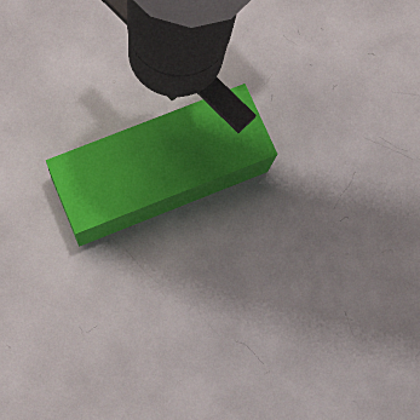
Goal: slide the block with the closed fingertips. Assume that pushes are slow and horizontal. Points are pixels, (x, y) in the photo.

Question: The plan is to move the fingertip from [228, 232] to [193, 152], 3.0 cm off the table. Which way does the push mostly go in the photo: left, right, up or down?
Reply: up

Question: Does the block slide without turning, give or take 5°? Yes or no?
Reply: No
